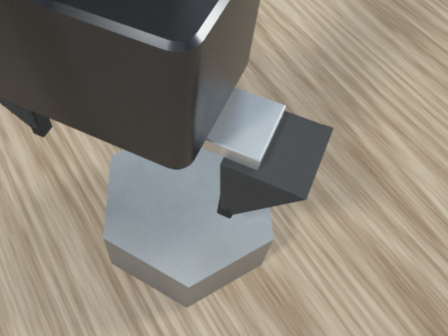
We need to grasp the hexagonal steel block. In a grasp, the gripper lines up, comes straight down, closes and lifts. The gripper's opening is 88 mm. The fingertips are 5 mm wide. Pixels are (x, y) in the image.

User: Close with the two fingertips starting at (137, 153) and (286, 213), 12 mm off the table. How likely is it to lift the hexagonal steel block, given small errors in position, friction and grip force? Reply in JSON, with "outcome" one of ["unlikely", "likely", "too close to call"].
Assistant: {"outcome": "unlikely"}
